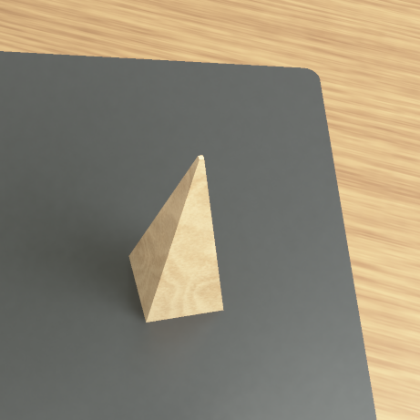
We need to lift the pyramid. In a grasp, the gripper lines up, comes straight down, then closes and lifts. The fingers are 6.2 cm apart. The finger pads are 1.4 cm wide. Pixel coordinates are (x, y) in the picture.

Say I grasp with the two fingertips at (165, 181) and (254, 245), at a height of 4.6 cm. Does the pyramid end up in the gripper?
No.
